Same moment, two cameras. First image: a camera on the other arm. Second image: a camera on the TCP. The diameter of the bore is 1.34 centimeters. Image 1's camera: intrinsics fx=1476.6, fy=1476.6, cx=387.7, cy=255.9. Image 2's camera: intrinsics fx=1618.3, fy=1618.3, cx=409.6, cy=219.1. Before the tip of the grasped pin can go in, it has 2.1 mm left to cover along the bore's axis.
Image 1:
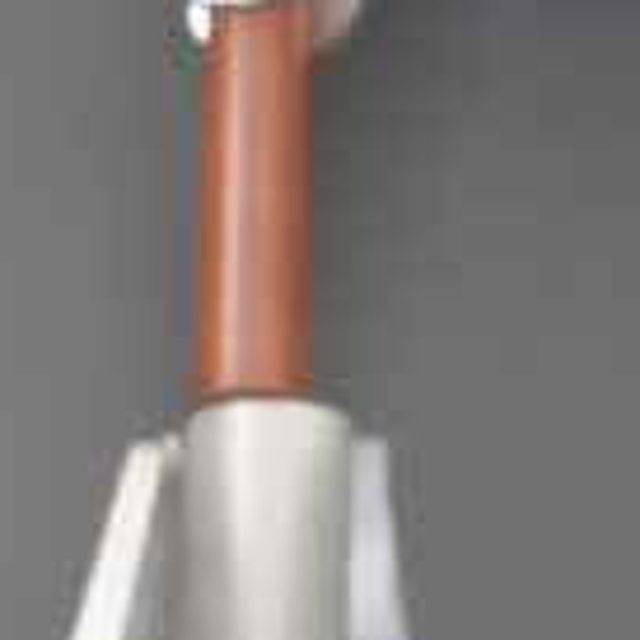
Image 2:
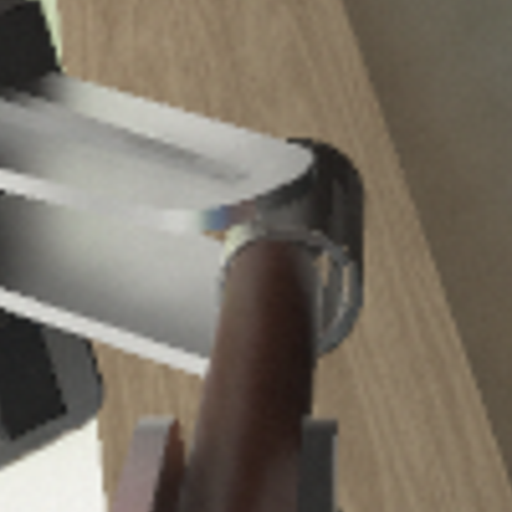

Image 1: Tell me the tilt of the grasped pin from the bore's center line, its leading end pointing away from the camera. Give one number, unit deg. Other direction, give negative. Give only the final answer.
0
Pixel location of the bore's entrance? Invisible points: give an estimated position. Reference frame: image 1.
(270, 427)
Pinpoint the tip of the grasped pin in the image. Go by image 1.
(246, 406)
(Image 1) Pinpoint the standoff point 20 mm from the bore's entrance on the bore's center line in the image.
(272, 264)
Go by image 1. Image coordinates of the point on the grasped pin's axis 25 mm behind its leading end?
(250, 205)
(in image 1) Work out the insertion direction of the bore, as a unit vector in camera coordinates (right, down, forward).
[0.02, 0.91, -0.41]
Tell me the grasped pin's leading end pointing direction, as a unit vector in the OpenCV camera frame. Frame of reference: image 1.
[0.02, 0.91, -0.41]
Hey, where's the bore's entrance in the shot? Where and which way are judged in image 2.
(290, 293)
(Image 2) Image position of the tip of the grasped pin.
(274, 284)
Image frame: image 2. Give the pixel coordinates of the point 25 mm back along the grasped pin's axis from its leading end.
(261, 371)
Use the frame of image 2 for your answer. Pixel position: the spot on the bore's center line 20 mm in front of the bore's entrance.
(282, 361)
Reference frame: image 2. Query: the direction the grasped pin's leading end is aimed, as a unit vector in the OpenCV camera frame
[-0.02, -0.36, 0.93]
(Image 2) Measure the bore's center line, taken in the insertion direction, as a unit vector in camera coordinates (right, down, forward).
[-0.02, -0.36, 0.93]
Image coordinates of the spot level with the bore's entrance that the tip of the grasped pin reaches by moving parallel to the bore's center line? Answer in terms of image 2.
(275, 277)
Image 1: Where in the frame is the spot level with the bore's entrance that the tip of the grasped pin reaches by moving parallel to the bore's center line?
(245, 424)
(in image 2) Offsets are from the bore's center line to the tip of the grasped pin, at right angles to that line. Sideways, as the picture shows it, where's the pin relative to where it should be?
Too far left
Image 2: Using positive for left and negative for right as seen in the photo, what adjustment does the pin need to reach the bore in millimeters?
-2.2 mm
